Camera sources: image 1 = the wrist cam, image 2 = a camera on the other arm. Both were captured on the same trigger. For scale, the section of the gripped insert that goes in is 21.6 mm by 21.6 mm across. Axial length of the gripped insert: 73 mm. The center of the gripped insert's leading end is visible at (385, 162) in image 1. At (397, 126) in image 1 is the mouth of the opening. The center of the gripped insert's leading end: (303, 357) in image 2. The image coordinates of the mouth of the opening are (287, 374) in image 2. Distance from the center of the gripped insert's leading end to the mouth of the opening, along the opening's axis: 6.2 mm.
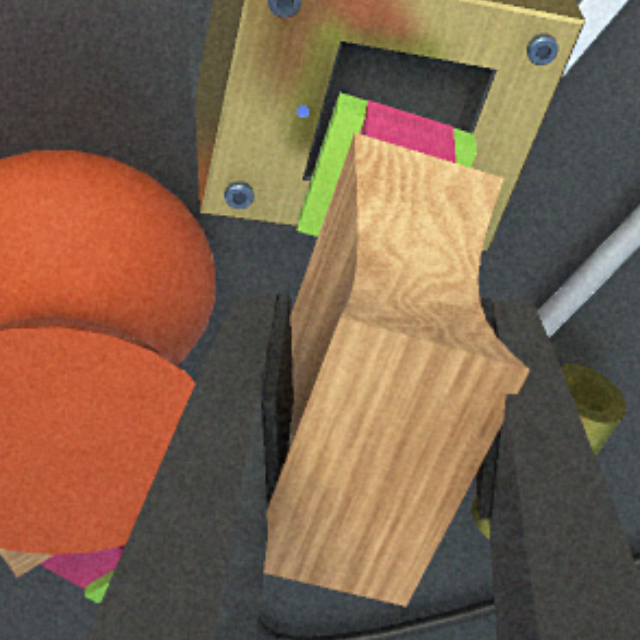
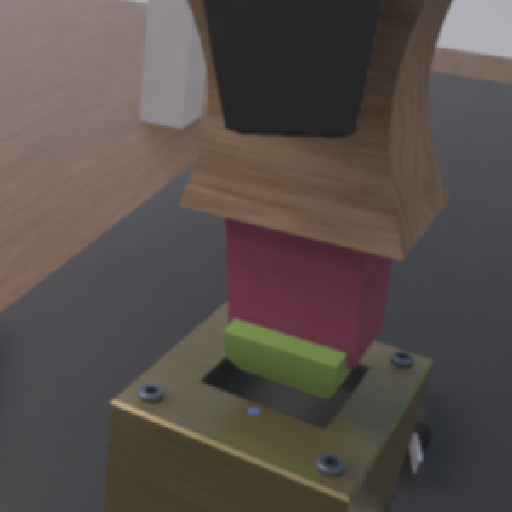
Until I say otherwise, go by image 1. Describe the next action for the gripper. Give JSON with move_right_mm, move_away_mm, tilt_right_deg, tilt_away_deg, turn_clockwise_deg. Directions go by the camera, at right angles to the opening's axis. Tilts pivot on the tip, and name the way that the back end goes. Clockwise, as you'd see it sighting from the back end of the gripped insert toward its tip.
{"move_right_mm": 3.3, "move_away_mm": -1.7, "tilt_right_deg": 7, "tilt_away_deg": 9, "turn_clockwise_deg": -3}
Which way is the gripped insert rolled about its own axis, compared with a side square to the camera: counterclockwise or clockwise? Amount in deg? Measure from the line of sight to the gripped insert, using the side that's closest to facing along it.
clockwise, 17°
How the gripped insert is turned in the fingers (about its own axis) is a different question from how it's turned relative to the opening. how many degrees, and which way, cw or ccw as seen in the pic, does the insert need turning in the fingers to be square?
17° ccw
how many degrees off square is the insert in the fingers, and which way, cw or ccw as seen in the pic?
17° cw
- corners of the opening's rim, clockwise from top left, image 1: (342, 44), (493, 71), (445, 198), (305, 177)
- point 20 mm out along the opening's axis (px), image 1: (417, 199)
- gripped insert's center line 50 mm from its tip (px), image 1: (380, 351)
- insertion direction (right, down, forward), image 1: [-0.13, -0.70, 0.70]
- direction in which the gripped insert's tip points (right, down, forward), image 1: [0.02, -0.62, 0.78]
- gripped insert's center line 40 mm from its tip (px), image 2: (312, 160)
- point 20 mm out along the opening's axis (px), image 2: (305, 283)
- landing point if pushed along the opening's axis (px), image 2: (298, 384)
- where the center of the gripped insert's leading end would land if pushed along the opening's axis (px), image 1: (380, 140)
